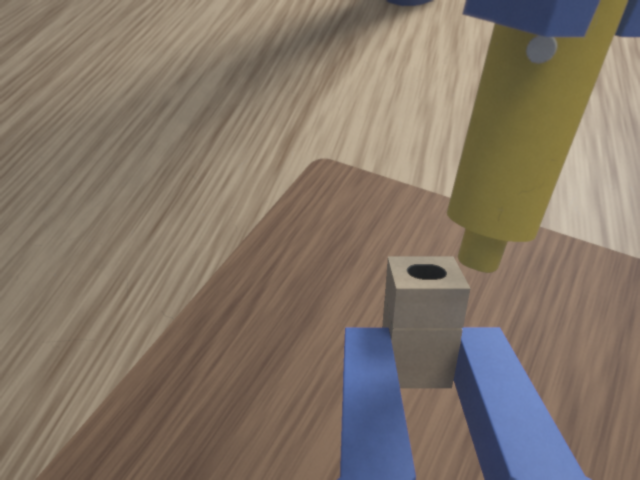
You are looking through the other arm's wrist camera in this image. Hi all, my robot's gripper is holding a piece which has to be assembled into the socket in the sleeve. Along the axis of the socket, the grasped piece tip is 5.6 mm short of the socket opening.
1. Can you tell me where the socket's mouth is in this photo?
(426, 271)
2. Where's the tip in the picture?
(477, 262)
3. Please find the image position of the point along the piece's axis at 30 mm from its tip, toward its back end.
(537, 72)
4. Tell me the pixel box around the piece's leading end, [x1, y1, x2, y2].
[457, 252, 498, 273]
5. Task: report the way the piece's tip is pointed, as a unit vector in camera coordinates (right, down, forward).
[-0.07, 0.84, 0.54]
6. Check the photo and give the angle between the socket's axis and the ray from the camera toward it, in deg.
59 degrees
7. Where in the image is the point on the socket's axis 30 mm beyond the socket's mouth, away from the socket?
(448, 102)
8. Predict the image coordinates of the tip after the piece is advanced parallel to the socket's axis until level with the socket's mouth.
(472, 291)
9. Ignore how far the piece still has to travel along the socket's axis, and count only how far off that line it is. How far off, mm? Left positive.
-8 mm
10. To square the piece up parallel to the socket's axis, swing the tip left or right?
right
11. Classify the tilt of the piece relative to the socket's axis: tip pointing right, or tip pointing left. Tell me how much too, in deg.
left, 5 degrees
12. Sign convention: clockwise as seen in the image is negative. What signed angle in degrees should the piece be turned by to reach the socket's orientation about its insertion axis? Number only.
30
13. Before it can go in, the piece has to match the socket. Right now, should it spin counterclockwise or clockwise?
counterclockwise
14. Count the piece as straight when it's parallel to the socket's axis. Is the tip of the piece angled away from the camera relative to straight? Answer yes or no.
yes
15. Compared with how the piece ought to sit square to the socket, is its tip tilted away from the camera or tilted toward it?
Away from the camera
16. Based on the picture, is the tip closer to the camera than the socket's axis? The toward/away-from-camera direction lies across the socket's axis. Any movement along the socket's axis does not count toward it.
yes
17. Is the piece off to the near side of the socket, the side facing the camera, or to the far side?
near
